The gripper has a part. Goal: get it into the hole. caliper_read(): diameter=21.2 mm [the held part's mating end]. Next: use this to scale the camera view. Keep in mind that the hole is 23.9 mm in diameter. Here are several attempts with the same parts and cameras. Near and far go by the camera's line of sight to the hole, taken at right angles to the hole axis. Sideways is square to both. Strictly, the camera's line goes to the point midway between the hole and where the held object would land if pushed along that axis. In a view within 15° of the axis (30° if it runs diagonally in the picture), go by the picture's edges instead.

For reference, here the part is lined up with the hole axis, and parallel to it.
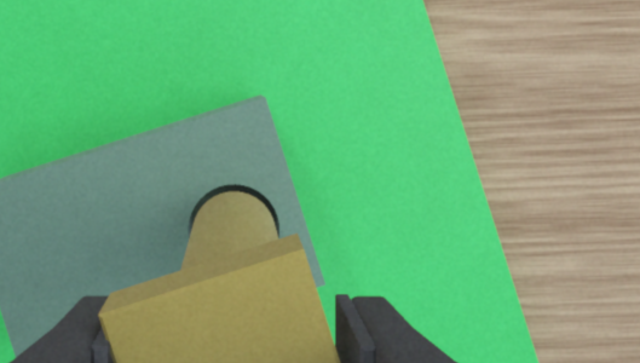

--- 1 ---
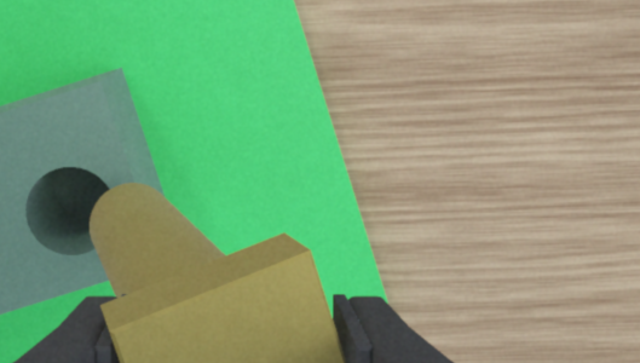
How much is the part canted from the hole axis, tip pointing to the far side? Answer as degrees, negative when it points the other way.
11

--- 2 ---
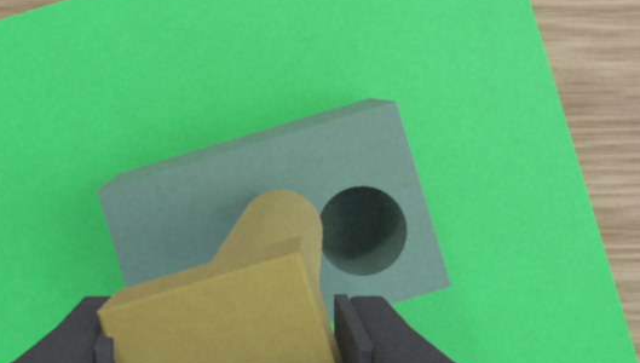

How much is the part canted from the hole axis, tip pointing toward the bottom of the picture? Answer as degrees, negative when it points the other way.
0

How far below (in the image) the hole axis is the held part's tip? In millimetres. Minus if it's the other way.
-1.5

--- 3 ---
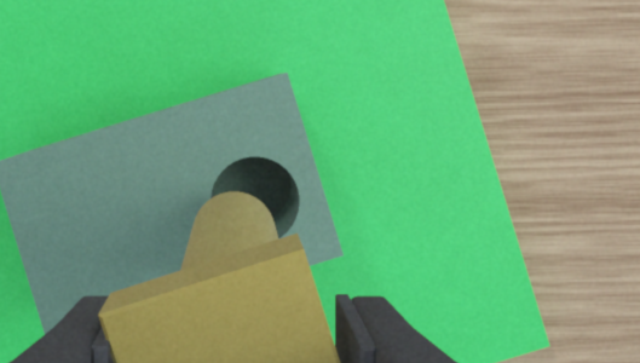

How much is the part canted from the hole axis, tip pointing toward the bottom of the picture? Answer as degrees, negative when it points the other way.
0

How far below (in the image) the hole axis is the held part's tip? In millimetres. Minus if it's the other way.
6.6

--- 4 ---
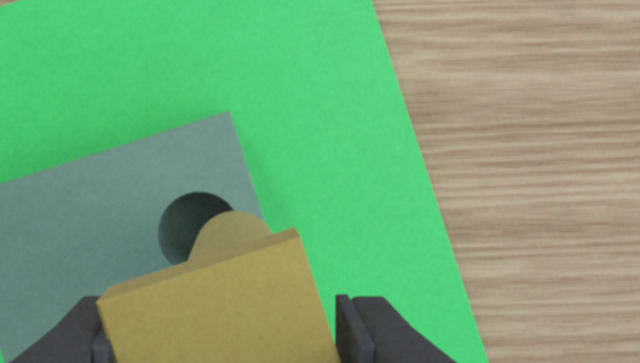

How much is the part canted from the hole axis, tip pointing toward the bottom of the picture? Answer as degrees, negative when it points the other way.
2

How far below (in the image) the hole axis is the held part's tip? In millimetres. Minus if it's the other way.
0.6

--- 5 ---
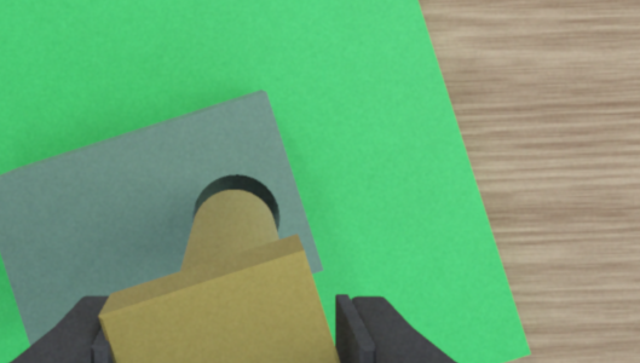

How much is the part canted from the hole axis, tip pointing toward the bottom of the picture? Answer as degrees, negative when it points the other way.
0

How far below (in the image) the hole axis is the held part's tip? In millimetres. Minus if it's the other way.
0.8

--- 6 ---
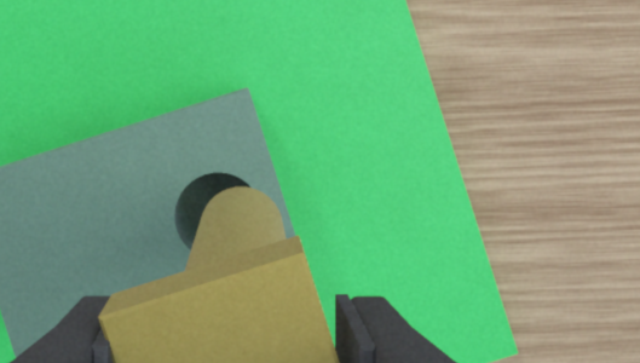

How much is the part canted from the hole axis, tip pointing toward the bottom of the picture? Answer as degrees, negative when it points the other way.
-1

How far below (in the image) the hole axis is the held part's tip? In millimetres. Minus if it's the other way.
0.7

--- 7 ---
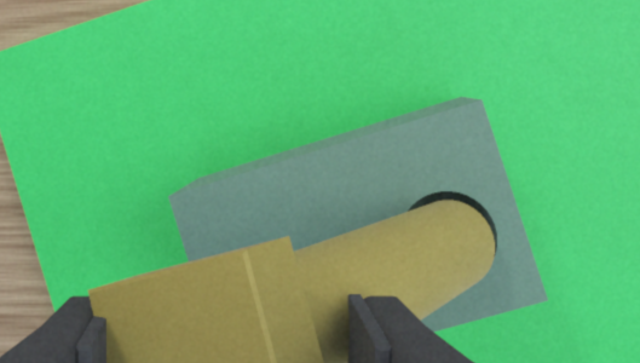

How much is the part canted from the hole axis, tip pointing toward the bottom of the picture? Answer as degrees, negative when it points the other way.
0

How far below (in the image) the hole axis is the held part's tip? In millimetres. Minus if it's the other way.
0.2
